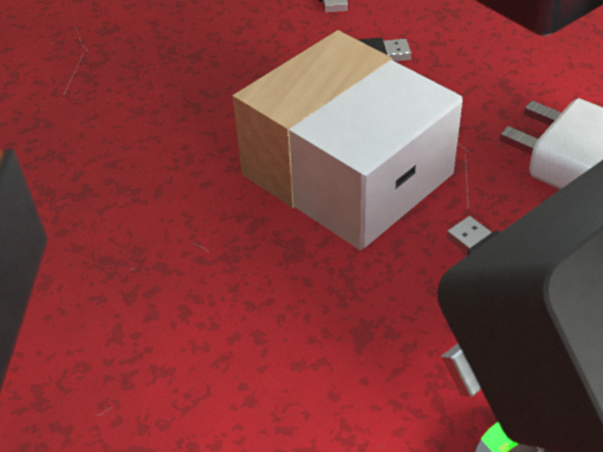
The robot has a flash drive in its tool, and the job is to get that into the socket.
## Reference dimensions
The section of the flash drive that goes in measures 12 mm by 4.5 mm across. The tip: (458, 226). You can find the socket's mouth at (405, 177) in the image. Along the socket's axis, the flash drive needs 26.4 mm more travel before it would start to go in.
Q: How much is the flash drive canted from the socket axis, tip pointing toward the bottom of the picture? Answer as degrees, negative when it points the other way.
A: -6
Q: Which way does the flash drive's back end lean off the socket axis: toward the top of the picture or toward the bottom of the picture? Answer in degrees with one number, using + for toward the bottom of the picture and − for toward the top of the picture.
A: 6
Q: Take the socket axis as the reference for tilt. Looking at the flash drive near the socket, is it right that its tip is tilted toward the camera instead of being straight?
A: No
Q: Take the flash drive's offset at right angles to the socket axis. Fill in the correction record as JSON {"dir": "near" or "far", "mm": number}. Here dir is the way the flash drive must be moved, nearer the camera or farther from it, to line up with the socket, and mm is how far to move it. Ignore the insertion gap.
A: {"dir": "near", "mm": 6.7}
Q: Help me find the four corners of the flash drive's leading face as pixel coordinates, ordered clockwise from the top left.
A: (447, 230), (469, 215), (468, 223), (446, 238)
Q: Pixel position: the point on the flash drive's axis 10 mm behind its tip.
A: (477, 241)
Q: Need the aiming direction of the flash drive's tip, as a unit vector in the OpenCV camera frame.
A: [-0.66, -0.55, 0.52]
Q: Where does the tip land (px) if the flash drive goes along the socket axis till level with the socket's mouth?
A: (403, 194)
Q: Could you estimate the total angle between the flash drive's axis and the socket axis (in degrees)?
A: 7°
